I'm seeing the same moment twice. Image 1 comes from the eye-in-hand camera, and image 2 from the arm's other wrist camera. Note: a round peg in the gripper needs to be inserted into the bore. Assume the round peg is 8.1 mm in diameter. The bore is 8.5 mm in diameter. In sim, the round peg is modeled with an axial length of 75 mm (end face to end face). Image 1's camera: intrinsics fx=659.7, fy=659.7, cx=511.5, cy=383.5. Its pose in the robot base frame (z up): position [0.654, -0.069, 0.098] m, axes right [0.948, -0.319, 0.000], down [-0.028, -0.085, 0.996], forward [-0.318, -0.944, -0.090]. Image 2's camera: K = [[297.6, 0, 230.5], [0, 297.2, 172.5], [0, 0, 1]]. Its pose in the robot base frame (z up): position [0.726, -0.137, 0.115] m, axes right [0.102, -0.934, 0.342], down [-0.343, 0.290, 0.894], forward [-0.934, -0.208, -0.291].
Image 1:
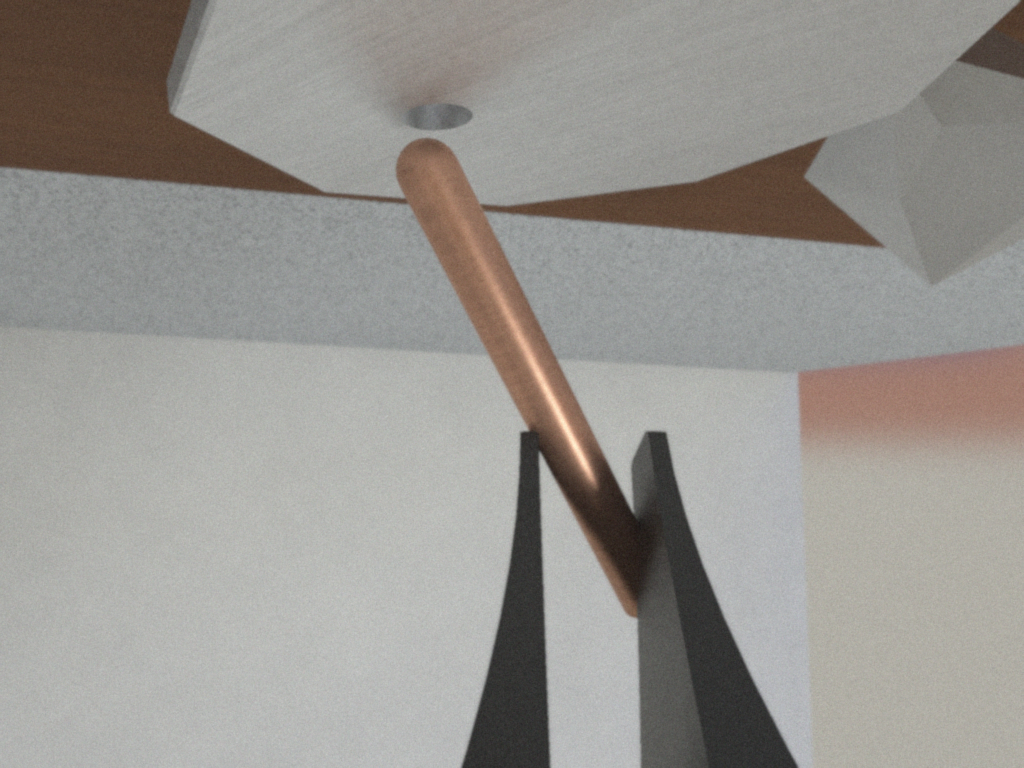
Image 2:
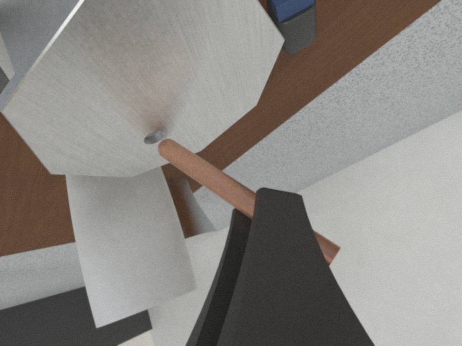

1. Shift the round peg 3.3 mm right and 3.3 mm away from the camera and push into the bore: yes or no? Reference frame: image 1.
No. That move goes the wrong way. Swing the round peg's tail end 23° left and 14° toward the camera, pivoting on its leading end. Move the round peg 3.3 mm right and 3.3 mm toward the camera. Then slide it straight in.
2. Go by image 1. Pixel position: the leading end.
[412, 141]
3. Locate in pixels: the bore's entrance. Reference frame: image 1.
[437, 117]
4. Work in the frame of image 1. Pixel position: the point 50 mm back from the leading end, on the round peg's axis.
[580, 468]
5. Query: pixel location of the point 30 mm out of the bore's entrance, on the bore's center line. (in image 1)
[458, 368]
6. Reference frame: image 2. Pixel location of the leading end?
[161, 144]
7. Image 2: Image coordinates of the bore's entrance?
[154, 137]
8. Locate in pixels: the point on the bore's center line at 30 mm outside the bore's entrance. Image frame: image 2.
[188, 204]
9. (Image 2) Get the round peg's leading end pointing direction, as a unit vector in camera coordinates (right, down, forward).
[-0.77, -0.49, 0.42]
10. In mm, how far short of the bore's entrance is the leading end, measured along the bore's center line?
1.6 mm
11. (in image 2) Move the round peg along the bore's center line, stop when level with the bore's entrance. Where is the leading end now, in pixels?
[159, 141]
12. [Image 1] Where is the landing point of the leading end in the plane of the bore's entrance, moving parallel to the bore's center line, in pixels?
[411, 128]
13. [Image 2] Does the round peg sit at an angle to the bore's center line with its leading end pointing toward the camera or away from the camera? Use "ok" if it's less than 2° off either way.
Away
